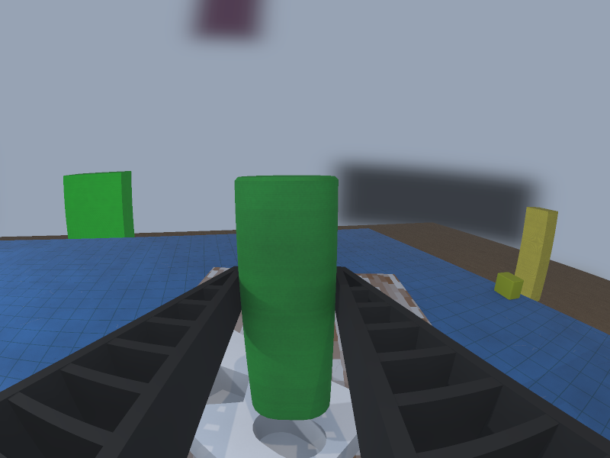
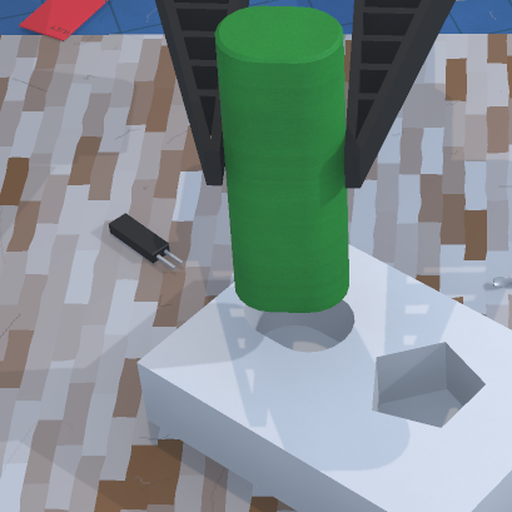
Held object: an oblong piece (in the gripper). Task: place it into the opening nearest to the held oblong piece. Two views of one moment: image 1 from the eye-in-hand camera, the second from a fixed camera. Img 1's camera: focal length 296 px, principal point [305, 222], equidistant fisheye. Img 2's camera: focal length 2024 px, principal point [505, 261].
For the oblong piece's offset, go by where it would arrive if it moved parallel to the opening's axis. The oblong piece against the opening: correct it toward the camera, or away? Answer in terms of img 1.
toward the camera

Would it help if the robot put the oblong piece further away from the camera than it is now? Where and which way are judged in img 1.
No

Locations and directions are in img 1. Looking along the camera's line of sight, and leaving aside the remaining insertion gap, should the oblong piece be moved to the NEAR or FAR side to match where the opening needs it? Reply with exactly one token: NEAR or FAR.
NEAR

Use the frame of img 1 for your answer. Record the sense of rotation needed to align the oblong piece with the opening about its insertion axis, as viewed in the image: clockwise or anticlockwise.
clockwise

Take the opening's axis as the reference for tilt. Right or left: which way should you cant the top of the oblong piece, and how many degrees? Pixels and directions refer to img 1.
Right, 2 degrees

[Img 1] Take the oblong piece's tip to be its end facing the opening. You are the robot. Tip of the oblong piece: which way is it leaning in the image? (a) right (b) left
a

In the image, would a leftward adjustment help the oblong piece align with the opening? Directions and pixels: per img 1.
Yes

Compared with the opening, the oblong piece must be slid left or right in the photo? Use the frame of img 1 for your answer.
Left
